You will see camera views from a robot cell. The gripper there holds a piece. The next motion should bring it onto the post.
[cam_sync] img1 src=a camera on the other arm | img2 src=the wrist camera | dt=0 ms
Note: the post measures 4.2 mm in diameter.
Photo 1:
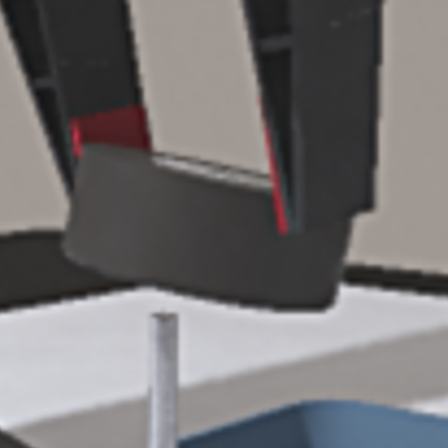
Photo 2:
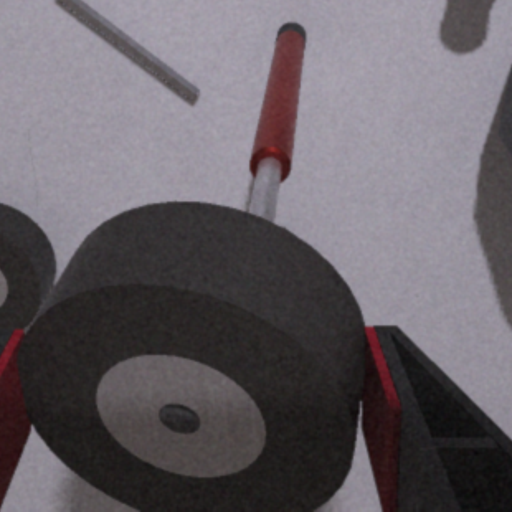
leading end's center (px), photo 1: (197, 278)
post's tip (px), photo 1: (164, 314)
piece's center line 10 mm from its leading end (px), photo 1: (212, 210)
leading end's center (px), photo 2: (212, 323)
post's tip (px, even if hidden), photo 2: (250, 284)
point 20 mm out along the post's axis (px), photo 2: (234, 383)
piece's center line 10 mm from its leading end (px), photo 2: (192, 382)
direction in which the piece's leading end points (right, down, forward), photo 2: [0.22, -0.51, 0.83]
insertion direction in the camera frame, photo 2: [0.10, -0.37, 0.92]
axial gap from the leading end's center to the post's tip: 5.5 mm
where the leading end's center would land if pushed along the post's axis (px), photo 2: (218, 299)
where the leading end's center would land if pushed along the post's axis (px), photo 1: (197, 316)
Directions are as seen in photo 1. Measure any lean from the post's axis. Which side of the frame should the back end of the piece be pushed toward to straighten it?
Left
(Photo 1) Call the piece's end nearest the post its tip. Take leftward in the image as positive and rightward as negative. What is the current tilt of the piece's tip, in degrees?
11°
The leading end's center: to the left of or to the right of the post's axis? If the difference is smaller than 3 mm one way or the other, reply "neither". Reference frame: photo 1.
right
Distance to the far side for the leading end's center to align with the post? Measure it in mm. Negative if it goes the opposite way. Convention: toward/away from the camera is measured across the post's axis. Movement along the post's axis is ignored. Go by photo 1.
+1.8
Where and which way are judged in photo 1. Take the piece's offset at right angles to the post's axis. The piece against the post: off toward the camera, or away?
toward the camera
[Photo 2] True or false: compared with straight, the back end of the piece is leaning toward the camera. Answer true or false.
false
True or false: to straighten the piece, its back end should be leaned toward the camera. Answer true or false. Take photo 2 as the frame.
true
